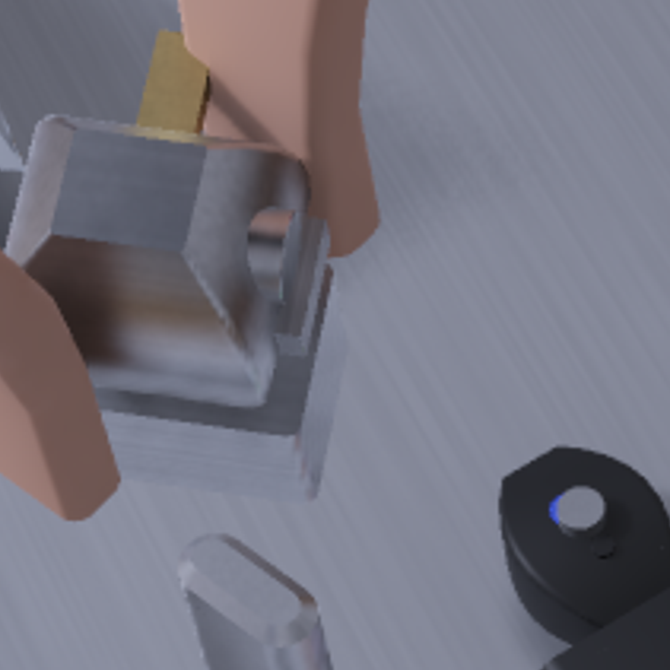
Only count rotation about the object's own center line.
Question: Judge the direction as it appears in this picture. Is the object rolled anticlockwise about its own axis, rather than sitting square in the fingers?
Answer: yes

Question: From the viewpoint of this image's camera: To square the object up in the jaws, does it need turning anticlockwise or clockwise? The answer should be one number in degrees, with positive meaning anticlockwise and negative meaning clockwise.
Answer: -30

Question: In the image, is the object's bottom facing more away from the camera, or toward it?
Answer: away
